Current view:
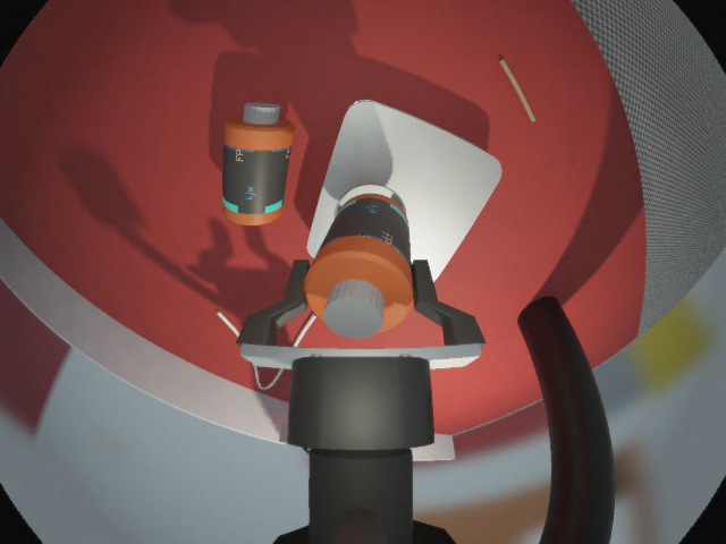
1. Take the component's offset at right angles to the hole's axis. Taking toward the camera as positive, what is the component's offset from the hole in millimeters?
6.6 mm
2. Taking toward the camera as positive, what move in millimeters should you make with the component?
-6.6 mm
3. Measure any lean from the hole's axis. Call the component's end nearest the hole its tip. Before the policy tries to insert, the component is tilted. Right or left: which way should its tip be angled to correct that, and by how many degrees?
Left, 7.2 degrees
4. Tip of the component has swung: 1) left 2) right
2
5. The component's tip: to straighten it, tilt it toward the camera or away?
Toward, by 5.4°.
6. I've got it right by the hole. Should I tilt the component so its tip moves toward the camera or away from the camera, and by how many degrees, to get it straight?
Tip toward the camera, 5.4°
